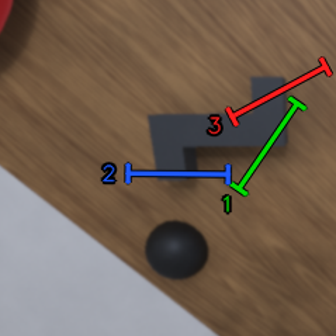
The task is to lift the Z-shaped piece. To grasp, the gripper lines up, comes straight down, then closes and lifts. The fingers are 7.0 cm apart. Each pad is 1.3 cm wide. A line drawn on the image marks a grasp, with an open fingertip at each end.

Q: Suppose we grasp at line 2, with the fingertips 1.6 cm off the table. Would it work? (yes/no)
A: yes
